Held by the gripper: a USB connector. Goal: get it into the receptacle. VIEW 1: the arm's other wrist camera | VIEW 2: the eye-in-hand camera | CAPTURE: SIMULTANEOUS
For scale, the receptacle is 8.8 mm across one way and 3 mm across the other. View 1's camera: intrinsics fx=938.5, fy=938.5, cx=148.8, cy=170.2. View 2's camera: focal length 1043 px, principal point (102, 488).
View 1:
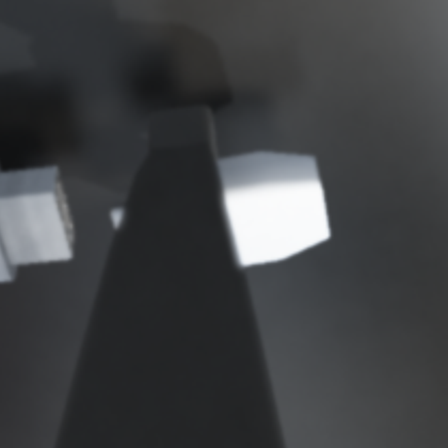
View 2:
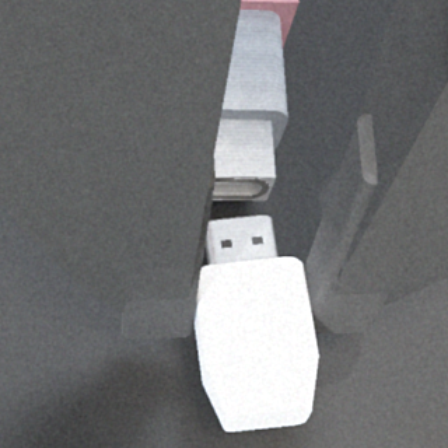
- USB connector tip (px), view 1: (119, 231)
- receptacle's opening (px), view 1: (64, 212)
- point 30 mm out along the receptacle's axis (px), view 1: (299, 186)
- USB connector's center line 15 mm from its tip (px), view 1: (239, 211)
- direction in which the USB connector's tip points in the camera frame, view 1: [-0.97, 0.18, 0.16]
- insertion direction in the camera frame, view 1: [-0.99, 0.11, 0.11]
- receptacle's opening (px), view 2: (226, 188)
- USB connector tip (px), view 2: (236, 222)
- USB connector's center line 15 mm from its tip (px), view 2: (254, 338)
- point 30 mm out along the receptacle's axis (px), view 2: (240, 415)
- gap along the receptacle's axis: 7 mm
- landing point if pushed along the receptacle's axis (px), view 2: (233, 167)
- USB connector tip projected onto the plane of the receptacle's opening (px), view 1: (61, 237)

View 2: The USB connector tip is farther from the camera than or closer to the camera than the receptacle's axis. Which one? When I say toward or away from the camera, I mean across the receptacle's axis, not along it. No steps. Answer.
closer

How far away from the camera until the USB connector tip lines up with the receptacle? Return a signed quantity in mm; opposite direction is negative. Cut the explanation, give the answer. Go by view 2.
+5

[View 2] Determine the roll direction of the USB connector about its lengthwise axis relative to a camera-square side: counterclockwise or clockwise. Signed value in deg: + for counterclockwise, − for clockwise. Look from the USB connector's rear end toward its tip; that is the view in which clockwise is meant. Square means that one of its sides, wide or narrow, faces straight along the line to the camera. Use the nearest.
-10

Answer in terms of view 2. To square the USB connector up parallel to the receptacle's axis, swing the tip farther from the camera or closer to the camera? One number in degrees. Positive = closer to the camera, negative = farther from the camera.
-1

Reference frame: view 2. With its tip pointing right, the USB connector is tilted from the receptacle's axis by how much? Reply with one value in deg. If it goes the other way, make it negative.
-5

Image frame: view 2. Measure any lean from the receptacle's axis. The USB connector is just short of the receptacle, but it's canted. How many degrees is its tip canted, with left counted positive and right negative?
+5°

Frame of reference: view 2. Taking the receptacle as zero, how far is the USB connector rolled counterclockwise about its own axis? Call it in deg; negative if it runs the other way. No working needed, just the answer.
+5

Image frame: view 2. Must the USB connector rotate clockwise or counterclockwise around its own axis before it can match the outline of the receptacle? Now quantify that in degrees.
5° clockwise
